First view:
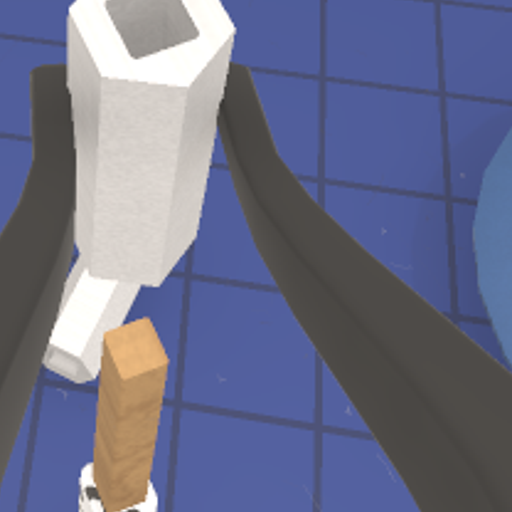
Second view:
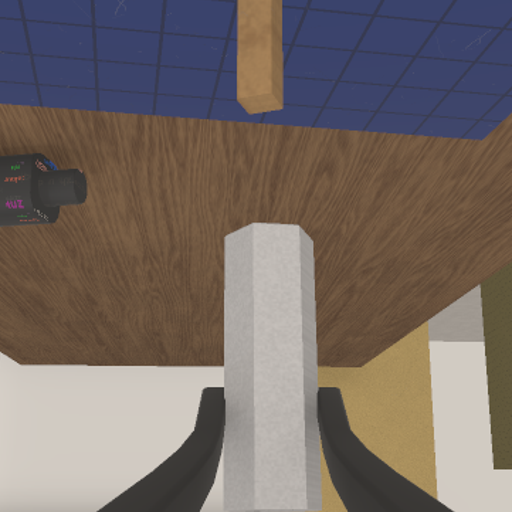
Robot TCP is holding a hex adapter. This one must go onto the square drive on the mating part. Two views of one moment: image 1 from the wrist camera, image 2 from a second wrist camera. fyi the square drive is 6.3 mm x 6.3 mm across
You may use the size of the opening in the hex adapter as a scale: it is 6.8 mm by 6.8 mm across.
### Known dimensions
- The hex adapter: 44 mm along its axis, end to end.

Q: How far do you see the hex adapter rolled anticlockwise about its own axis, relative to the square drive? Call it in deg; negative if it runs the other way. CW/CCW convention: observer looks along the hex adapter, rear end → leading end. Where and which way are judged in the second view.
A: 1

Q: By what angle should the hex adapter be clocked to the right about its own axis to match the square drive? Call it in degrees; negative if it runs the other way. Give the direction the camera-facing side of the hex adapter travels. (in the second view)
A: 1

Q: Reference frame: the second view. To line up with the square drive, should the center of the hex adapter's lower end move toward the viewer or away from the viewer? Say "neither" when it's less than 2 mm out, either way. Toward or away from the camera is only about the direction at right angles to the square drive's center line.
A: toward

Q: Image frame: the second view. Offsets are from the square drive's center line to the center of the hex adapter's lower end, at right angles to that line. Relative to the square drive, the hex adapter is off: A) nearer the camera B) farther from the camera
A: B

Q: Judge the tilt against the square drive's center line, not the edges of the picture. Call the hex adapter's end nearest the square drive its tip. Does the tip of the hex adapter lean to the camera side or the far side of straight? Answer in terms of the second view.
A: It leans to the far side, by 4°.

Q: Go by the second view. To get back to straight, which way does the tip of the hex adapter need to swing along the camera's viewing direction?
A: Toward the camera

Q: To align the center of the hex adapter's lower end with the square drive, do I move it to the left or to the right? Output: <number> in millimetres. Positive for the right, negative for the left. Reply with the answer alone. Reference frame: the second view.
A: -1.6

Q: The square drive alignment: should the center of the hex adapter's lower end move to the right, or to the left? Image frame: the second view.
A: left

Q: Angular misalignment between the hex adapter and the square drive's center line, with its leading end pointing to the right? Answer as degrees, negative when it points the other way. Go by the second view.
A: -1
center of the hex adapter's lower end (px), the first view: (129, 228)
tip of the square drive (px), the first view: (135, 347)
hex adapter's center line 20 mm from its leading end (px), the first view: (138, 144)
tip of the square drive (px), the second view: (260, 103)
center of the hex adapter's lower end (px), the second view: (269, 237)
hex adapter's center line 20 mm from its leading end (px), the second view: (270, 354)
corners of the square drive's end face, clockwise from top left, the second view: (235, 98), (271, 92), (283, 108), (249, 114)
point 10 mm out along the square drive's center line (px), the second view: (260, 158)
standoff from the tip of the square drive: 22.6 mm
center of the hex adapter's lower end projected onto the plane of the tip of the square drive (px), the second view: (269, 114)
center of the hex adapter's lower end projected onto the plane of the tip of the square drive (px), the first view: (121, 317)

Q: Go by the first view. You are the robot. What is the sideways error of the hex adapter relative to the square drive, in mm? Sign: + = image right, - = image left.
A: -2.2 mm

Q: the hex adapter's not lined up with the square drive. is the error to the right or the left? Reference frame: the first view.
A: to the left
